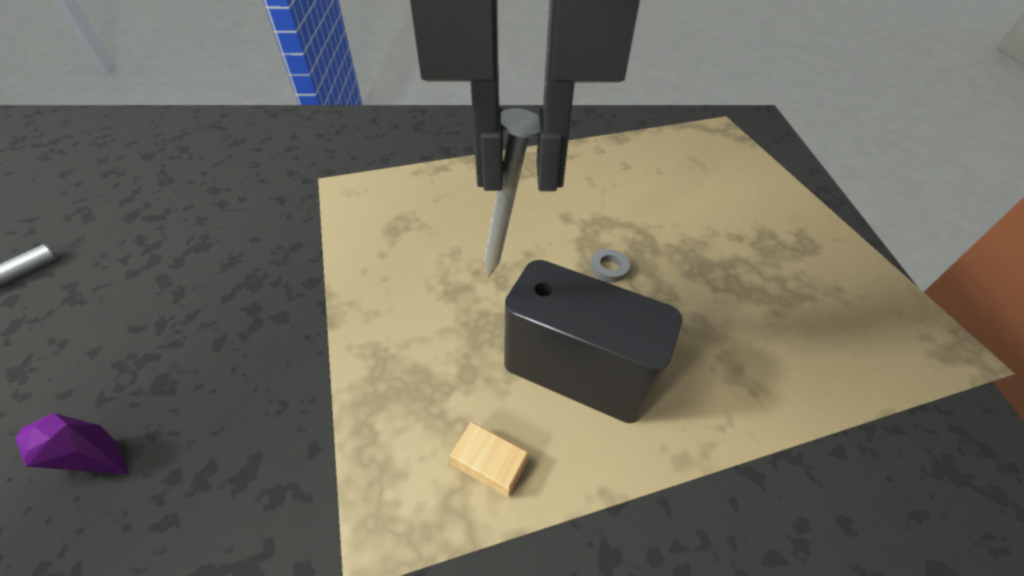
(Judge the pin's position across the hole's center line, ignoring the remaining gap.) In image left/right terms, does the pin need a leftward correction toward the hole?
No
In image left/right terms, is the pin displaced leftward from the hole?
Yes
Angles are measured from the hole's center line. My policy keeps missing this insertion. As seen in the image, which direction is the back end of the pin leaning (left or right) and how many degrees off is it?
Right, 9.0 degrees
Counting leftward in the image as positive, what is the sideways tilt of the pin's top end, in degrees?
-9.0°
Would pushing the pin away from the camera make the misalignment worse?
No
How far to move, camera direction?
5.3 mm away from the camera.
